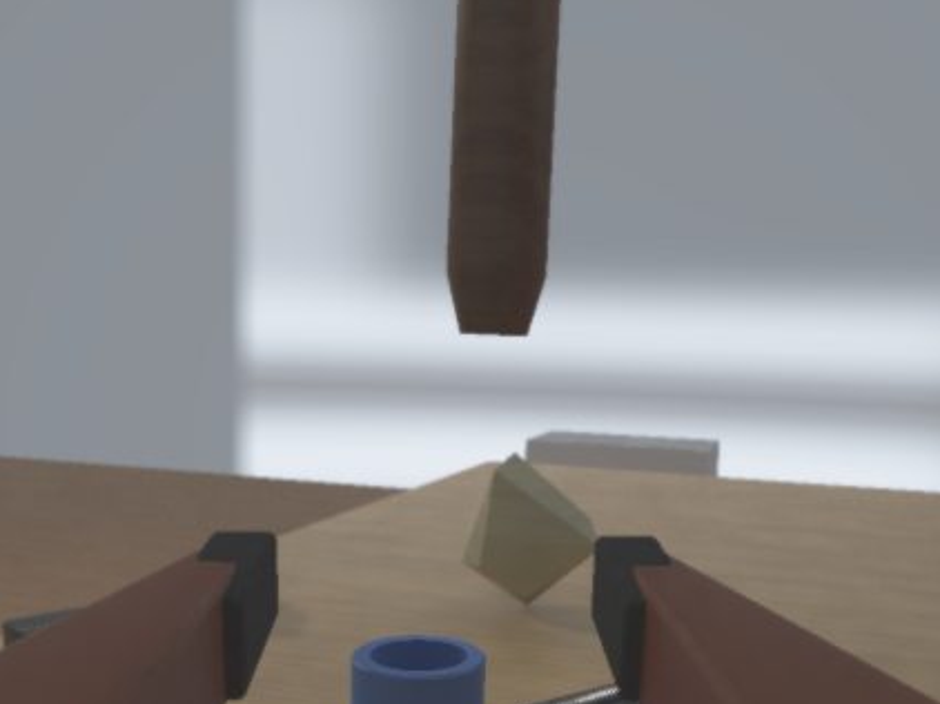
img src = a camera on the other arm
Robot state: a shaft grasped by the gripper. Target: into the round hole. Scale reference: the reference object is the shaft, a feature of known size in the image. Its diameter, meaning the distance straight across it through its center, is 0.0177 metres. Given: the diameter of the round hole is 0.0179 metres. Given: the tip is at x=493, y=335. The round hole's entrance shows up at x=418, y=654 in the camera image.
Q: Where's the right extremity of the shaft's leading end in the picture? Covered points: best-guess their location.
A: x=527, y=336

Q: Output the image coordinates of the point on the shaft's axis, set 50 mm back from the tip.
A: x=507, y=42

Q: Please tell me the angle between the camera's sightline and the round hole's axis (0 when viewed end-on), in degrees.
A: 71.9°

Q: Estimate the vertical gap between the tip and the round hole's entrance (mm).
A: 58.4 mm

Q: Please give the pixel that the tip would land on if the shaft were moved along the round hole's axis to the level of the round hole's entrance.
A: x=484, y=656

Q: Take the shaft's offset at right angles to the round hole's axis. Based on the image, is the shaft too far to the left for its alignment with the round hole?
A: No

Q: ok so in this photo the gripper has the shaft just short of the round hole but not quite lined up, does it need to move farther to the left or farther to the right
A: farther to the left

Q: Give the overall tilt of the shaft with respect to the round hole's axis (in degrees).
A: 1.3°
